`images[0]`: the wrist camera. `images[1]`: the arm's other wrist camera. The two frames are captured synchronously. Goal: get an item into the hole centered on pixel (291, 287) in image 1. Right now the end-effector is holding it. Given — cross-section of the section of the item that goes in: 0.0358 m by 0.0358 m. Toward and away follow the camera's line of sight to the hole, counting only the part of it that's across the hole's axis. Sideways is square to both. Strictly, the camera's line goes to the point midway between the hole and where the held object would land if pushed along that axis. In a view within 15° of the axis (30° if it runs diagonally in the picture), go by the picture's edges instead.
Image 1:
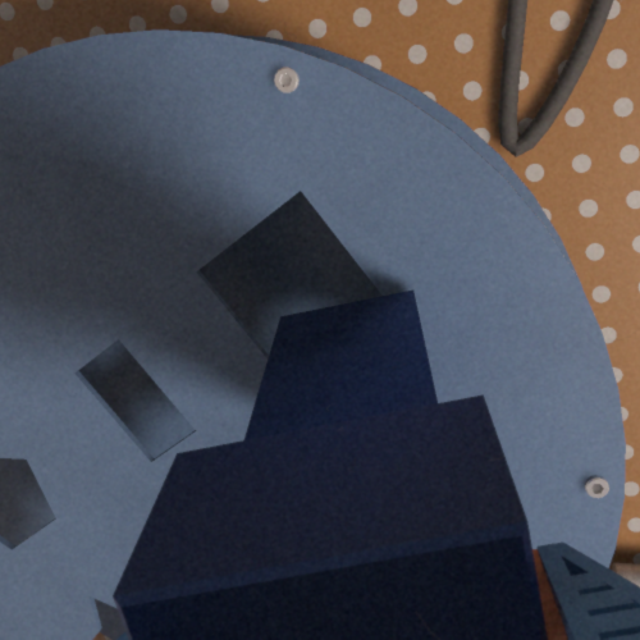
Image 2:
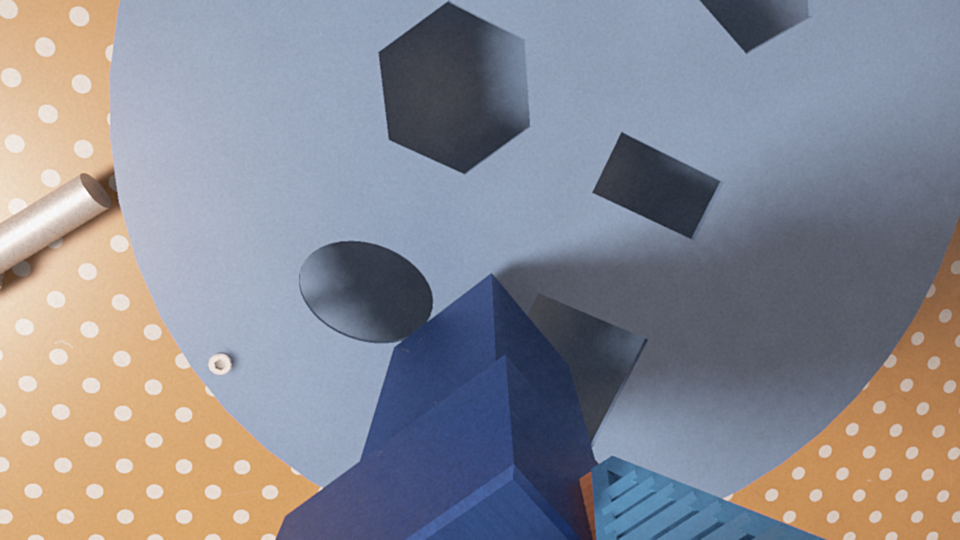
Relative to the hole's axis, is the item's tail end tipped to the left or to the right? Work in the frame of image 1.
Right
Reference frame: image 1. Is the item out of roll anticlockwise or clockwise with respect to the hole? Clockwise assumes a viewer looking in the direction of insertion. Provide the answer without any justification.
Clockwise
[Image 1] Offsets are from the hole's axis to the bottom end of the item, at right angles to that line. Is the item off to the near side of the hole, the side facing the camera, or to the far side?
far
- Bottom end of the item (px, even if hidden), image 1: (360, 362)
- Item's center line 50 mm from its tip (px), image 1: (360, 460)
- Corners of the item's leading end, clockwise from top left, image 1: (286, 318), (410, 293), (433, 406), (314, 428)
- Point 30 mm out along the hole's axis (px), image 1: (260, 325)
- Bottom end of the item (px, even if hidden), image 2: (481, 354)
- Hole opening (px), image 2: (566, 372)
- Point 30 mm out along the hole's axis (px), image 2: (596, 415)
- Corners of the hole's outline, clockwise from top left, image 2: (538, 292), (648, 339), (593, 447), (483, 405)
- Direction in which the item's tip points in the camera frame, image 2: [0.00, -0.29, 0.96]
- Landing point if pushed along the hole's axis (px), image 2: (480, 350)
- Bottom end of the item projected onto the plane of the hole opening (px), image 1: (362, 358)
